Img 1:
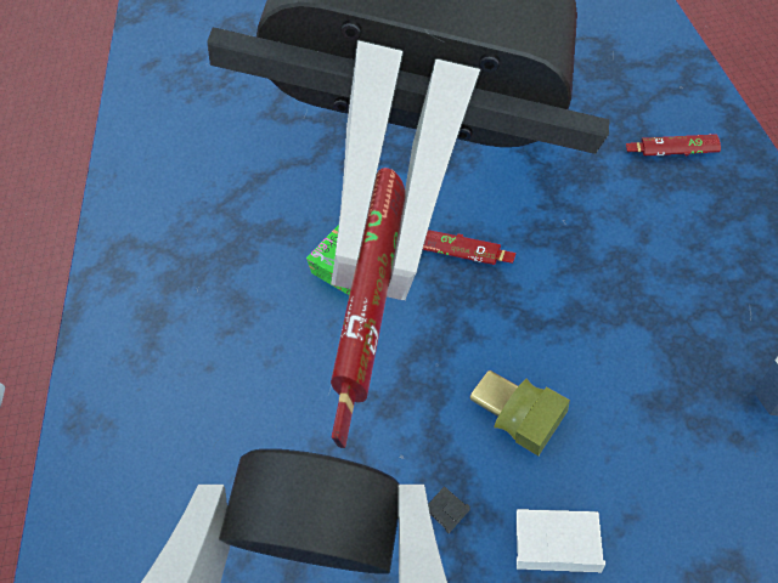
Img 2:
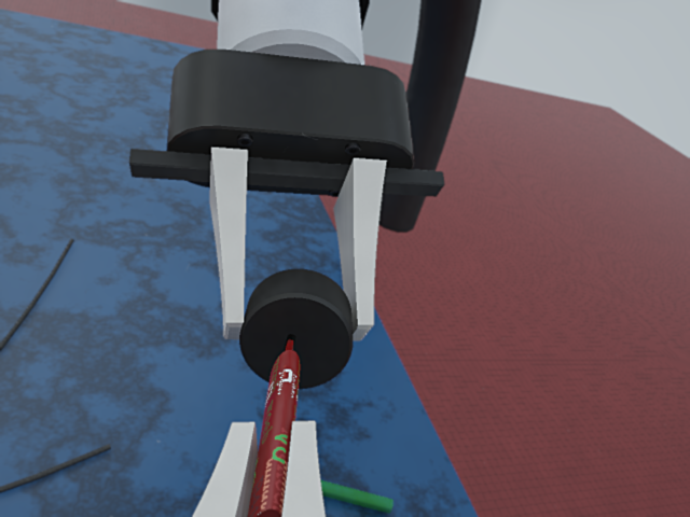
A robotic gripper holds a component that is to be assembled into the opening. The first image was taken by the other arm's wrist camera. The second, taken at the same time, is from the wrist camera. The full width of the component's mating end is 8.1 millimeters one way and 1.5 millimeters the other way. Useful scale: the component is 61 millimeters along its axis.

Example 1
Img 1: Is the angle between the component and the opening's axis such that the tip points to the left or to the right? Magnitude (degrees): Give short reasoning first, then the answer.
Tip at [338, 443]
50 mm back along its center line: [382, 229]
If it were straight, that would be at [382, 229]
The difference has a component of 0.0 px to the right
At about 4.37 px/mm, that's 0.0 / 4.37 = 0.0 mm
Its rear end leans asin(0.0 / 50) = 0° that way
Final answer: 0°

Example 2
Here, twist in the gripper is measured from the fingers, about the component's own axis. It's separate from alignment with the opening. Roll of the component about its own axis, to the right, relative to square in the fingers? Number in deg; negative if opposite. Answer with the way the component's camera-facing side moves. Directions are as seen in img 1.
-15

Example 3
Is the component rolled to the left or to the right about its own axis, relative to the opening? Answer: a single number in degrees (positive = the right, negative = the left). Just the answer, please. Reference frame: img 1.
1

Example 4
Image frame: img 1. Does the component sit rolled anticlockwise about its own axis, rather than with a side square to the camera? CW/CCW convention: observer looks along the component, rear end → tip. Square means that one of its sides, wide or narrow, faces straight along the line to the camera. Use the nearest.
No

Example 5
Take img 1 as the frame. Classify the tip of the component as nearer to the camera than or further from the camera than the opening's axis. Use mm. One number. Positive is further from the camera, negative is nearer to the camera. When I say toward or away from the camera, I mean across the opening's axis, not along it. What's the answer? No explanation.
-2.3

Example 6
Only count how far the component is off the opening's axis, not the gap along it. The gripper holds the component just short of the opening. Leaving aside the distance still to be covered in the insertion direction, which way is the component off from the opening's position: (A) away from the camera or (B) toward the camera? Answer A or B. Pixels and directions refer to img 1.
B
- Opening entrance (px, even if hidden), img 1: [333, 473]
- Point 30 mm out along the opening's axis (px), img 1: [361, 335]
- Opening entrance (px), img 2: [288, 347]
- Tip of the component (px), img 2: [287, 351]
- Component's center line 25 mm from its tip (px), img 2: [280, 411]
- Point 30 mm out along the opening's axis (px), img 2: [279, 417]
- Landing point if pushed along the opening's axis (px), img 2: [289, 340]
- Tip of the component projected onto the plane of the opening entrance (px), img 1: [332, 471]

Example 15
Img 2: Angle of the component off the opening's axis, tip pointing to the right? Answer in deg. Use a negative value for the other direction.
0

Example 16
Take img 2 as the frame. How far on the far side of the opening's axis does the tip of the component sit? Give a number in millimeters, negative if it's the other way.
-2.3

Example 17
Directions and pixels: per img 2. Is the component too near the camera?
Yes
